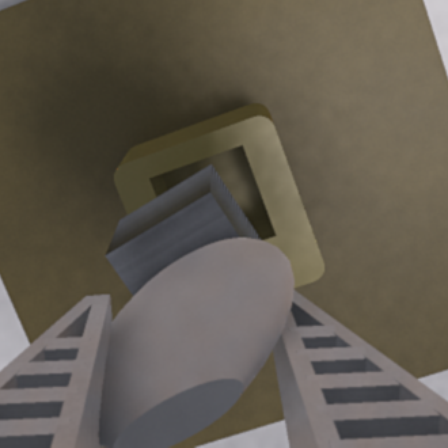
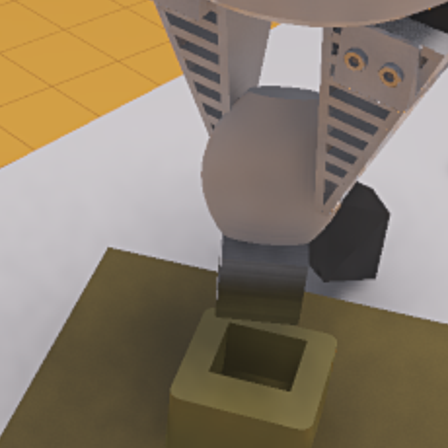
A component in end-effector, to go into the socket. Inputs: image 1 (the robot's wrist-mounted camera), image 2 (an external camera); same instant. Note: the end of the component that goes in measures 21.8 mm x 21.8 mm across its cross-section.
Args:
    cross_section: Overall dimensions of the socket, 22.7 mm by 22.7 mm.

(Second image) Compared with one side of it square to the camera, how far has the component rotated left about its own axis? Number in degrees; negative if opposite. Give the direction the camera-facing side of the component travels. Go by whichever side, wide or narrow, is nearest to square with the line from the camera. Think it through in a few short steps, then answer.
Across its leading end, its midline runs from [218, 292] to [296, 299]
Square to the camera, that would run from [218, 290] to [296, 301]
So it's rolled about 4° right
Answer: -4
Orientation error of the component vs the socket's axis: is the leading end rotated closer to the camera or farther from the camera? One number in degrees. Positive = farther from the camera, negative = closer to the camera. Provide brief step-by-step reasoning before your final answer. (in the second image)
If it were straight, the component would be seen about 52° from end-on
It's seen about 50° from end-on
Its rear end leans 52 - 50 = 2° closer to the camera, so its leading end points farther from the camera
Answer: 2
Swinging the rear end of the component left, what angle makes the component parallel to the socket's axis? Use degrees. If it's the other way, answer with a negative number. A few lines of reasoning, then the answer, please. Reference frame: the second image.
Leading end at [257, 296]
50 mm back along its center line: [280, 138]
If it were straight, that would be at [280, 134]
The difference has a component of 0.1 px left
At about 4.17 px/mm, that's 0.1 / 4.17 = 0.0 mm
Its rear end leans asin(0.0 / 50) = 0° that way
Answer: 0
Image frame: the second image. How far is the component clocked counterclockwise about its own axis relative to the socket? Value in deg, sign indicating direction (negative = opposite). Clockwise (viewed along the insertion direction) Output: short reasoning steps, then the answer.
Across its leading end, its midline runs from [218, 292] to [296, 299]
Matched to the socket, that would run from [219, 287] to [295, 305]
So it's rolled about 12° counterclockwise
Answer: 12
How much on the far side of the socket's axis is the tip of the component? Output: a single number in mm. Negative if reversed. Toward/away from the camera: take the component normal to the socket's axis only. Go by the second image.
1.4
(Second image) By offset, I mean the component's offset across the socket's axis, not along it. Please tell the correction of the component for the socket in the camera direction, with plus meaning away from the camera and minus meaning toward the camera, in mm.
-1.4 mm
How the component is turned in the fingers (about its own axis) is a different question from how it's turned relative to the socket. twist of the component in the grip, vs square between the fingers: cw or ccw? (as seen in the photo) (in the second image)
ccw
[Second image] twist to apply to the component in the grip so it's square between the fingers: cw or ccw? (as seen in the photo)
cw
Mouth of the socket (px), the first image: [212, 207]
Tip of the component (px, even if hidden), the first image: [194, 234]
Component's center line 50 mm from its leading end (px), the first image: [182, 363]
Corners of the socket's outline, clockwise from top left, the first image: [149, 178], [242, 144], [276, 235], [184, 267]
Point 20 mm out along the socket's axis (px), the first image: [210, 235]
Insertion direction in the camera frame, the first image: [0.06, -0.19, 0.98]
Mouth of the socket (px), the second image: [258, 356]
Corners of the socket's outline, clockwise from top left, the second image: [229, 322], [307, 340], [290, 392], [208, 371]
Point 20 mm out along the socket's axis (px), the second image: [267, 299]
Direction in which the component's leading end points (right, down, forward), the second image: [-0.02, 0.75, 0.67]
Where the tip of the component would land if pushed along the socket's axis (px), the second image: [249, 351]
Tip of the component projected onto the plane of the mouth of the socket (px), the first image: [199, 207]
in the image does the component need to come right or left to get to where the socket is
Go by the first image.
right
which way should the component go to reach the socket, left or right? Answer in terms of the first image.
right
